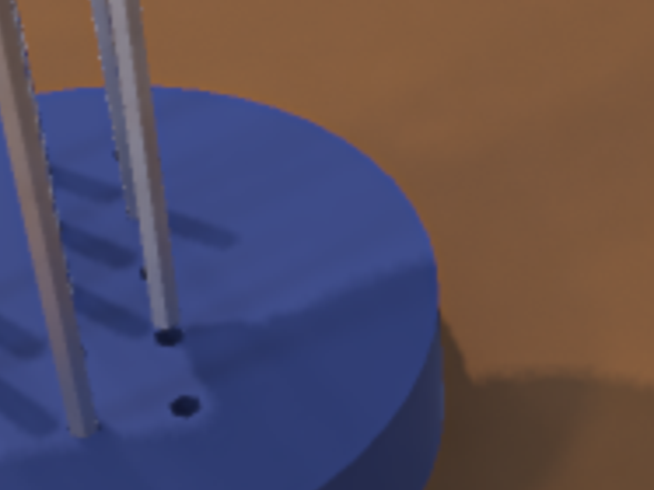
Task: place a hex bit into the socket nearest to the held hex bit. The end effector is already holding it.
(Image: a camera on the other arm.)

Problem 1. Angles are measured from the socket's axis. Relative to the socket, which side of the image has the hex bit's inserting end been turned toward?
Left

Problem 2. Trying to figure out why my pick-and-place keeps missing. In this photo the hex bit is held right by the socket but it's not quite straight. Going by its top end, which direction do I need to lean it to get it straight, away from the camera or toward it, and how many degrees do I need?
Toward the camera, 7°

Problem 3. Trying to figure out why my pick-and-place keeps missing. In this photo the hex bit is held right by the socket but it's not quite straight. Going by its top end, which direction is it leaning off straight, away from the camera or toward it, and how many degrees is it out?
Away from the camera, 7°

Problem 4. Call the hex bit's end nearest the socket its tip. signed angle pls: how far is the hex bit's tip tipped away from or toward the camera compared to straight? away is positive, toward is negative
-7°
